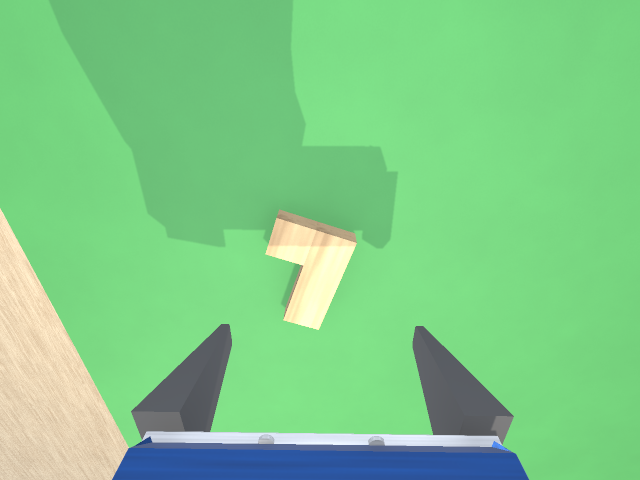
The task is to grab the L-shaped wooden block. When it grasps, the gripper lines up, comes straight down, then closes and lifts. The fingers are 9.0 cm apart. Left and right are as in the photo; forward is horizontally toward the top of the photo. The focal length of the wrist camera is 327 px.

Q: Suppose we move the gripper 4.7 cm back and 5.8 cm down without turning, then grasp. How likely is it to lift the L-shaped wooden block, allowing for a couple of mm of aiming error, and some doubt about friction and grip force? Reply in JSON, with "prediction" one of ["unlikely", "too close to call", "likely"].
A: {"prediction": "unlikely"}

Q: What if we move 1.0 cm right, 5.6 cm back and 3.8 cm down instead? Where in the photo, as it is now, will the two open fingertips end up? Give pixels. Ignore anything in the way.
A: (270, 357) and (403, 358)

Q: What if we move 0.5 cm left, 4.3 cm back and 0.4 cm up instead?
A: (230, 398) and (396, 400)

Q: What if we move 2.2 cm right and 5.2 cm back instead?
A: (281, 404) and (441, 406)

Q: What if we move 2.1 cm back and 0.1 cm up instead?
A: (235, 364) and (408, 366)
